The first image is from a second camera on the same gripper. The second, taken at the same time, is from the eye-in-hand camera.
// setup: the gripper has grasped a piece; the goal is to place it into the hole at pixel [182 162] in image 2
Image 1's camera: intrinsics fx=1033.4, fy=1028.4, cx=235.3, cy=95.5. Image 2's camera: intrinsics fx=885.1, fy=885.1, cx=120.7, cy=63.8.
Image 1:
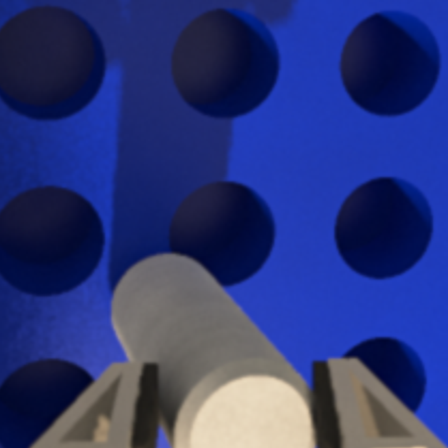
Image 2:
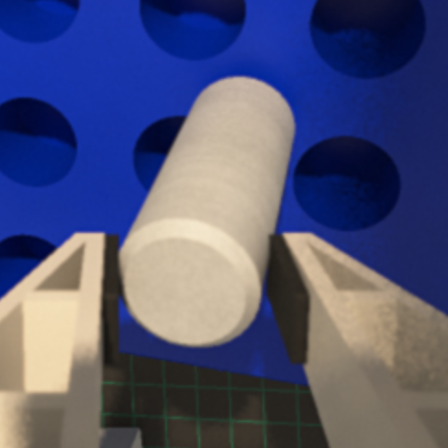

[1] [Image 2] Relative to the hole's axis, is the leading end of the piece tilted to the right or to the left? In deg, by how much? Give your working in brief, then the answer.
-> Leading end at (242, 122)
50 mm back along its center line: (197, 254)
If it were straight, that would be at (208, 251)
The difference has a component of 10.1 px to the left
At about 6.84 px/mm, that's 10.1 / 6.84 = 1.5 mm
Its rear end leans asin(1.5 / 50) = 2° that way, so its leading end points to the right
Final answer: 2° right
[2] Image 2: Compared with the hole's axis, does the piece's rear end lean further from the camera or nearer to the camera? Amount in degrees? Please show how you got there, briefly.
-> If it were straight, the piece would be seen about 23° from end-on
It's seen about 24° from end-on
Its rear end leans 24 - 23 = 1° further from the camera, so its leading end points nearer to the camera
Final answer: 1° further
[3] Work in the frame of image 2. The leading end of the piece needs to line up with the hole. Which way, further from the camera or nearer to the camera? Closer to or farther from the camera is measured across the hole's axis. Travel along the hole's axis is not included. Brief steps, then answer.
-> Image 2: leading end at (242, 122), hole at (182, 162)
Image 1: leading end at (163, 304), hole at (222, 234)
Let g be the gap along the axis, d the offset away from image 2's camera, and s the offset to the right in image 2
s ≈ 9.1 mm
In image 2 it looks -11.9 mm out along the axis: 0.45 g + 0.89 d - 0.05 s = -11.9
In image 1 it looks 2.4 mm out along the axis: 0.33 g - 0.55 d - 0.76 s = 2.4
Solving: g = 3.7 mm, d = -14.7 mm
Final answer: Further
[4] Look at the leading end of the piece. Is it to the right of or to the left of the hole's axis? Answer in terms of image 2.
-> Right
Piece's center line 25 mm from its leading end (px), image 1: (193, 348)
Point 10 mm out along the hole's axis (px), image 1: (234, 247)
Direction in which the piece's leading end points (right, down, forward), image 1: [-0.27, -0.11, 0.96]
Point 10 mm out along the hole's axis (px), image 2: (174, 184)
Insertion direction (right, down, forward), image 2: [0.23, -0.32, 0.92]
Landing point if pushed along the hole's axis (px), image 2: (244, 115)
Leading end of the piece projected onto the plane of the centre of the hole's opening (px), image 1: (160, 298)
